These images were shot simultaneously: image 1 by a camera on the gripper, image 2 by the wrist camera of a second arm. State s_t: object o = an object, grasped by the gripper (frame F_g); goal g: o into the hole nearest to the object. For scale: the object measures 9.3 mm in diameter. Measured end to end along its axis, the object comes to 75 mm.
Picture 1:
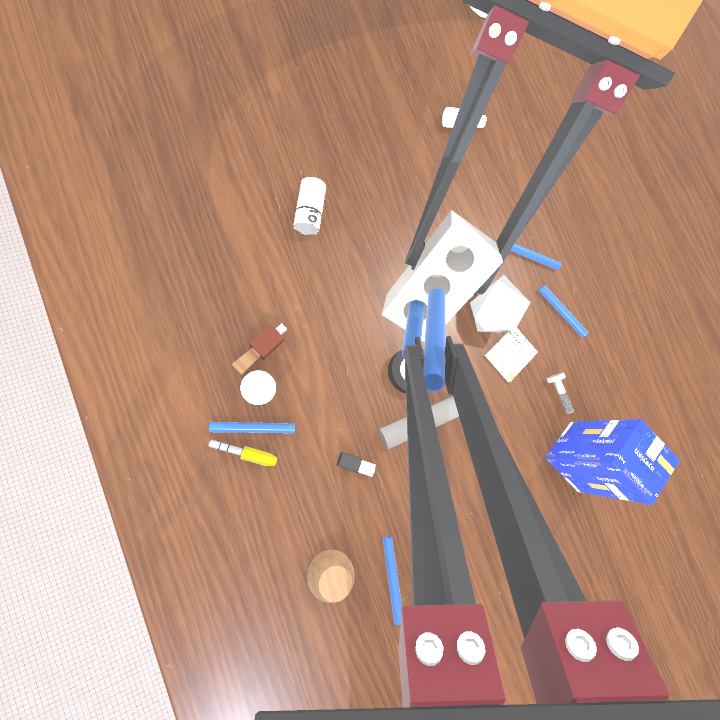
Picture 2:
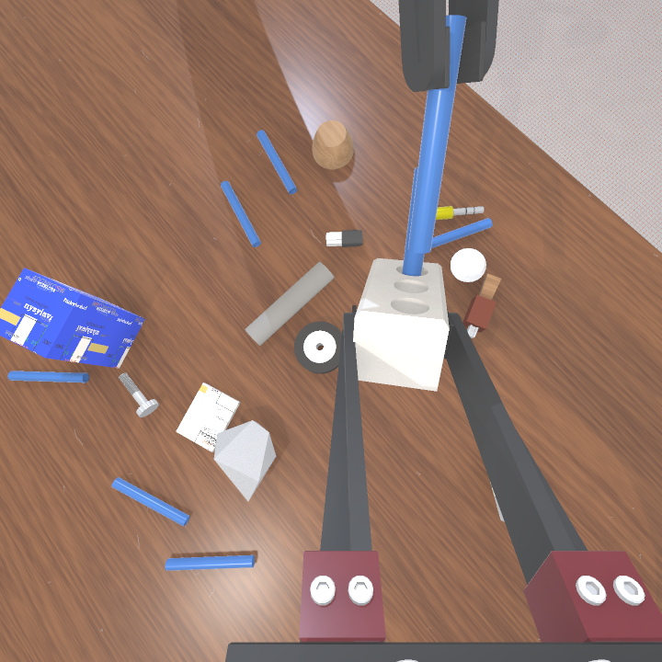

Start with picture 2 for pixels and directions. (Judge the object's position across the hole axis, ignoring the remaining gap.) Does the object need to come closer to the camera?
No.

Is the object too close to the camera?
Yes.

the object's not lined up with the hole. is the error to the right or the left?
to the right

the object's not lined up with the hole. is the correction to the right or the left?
to the left

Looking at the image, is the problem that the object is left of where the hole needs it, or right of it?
It's right of it.
